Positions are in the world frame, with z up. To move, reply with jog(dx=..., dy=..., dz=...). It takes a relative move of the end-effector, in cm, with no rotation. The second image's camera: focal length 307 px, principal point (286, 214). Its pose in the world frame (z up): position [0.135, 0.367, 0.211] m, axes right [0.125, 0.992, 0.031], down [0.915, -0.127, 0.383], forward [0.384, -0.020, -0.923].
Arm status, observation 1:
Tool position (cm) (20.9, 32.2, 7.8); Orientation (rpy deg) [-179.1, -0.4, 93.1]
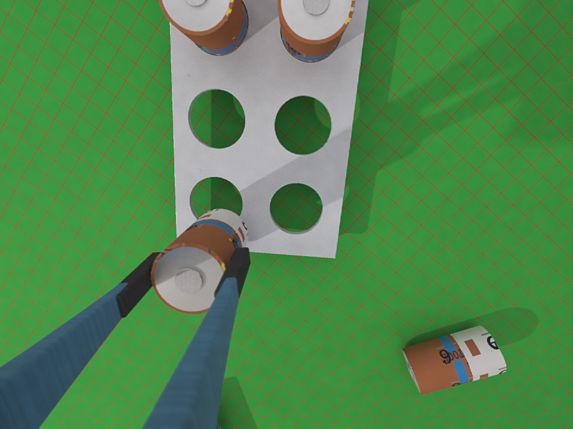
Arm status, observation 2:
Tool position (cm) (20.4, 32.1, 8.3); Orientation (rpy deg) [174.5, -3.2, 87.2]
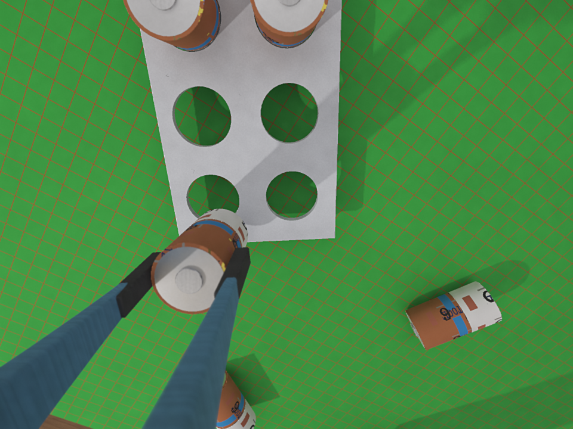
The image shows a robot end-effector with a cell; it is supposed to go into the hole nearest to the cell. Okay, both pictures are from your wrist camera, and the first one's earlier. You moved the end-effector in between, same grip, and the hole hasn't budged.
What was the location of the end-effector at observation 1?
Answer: (20.9, 32.2, 7.8)
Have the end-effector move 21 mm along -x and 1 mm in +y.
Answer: jog(dx=-2.1, dy=0.1, dz=0.0)
